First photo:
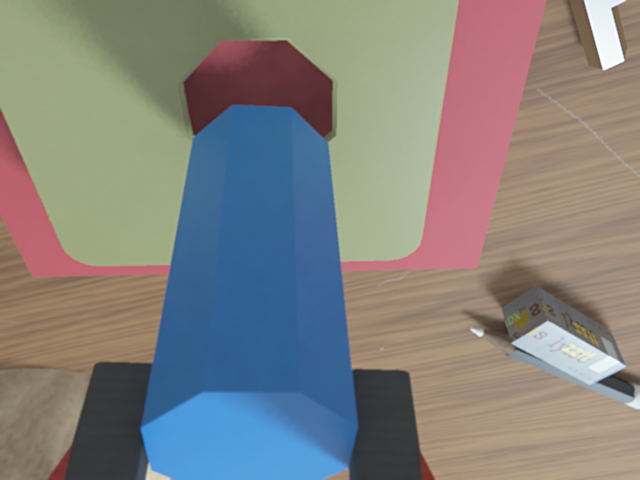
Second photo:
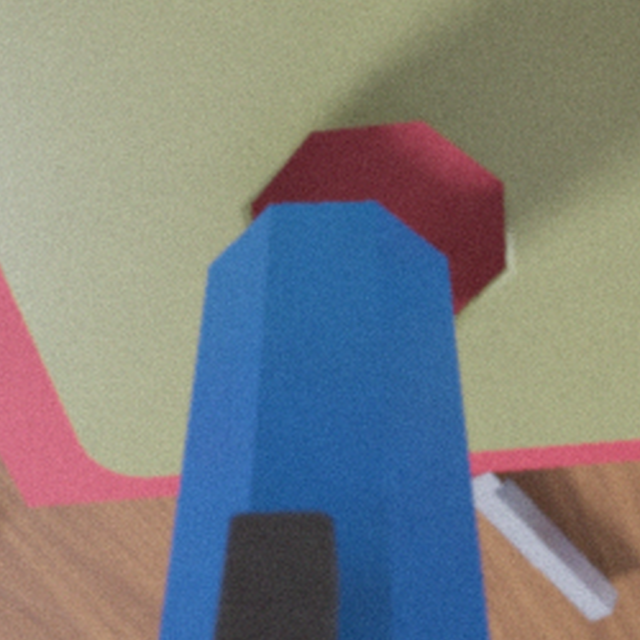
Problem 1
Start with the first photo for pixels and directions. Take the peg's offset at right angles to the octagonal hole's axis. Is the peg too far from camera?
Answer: Yes
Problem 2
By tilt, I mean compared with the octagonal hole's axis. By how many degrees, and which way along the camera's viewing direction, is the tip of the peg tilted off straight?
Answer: 2° away from the camera
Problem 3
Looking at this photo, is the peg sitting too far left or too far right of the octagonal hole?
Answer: It's sitting too far right.
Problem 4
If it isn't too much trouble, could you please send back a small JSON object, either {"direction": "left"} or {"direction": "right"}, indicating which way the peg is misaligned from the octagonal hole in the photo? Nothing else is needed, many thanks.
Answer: {"direction": "right"}
